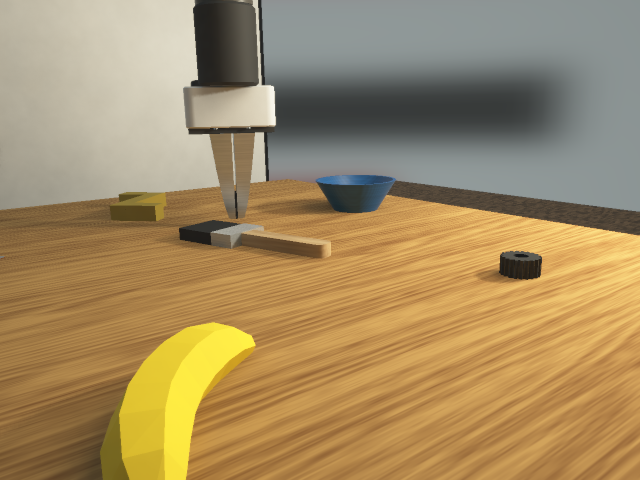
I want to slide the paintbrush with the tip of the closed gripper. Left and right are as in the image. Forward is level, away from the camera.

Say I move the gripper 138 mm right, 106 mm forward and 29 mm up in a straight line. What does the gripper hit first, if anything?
The bowl
